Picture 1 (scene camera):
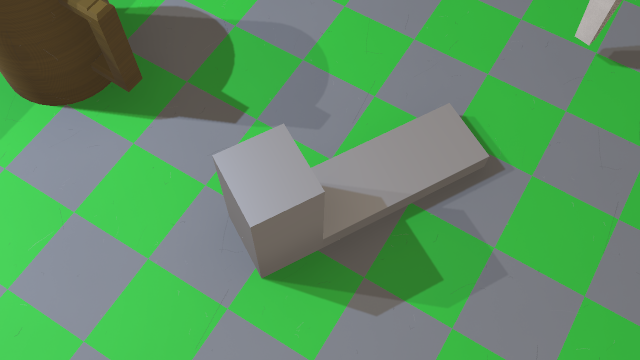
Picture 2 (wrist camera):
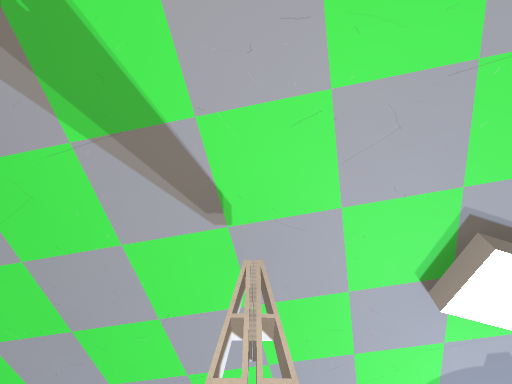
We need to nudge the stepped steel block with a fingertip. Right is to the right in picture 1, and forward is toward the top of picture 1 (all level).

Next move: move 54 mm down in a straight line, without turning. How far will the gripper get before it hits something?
About 19 mm
